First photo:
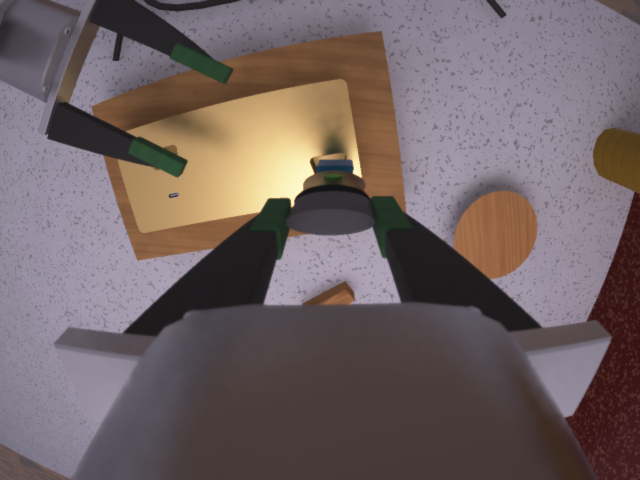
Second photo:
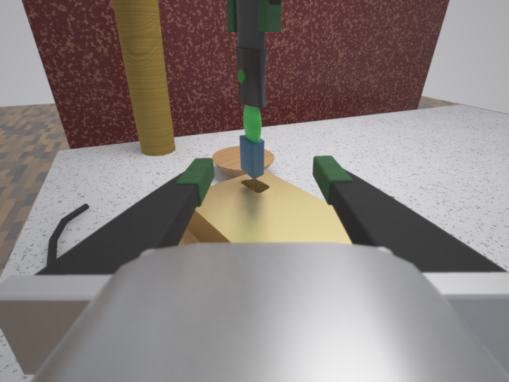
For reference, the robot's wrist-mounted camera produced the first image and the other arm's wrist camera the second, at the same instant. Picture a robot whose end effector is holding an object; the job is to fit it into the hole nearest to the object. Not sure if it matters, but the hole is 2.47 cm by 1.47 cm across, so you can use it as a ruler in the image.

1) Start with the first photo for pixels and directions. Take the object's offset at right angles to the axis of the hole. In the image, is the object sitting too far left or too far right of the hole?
Right
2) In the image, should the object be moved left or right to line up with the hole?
Left
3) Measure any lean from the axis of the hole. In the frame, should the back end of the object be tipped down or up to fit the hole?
down
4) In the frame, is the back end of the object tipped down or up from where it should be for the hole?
up
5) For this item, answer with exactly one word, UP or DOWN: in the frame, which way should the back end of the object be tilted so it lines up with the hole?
DOWN
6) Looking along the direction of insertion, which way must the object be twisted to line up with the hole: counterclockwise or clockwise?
counterclockwise
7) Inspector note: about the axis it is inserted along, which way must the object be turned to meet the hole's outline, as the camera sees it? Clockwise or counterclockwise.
counterclockwise
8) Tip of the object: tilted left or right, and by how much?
Right by 2°
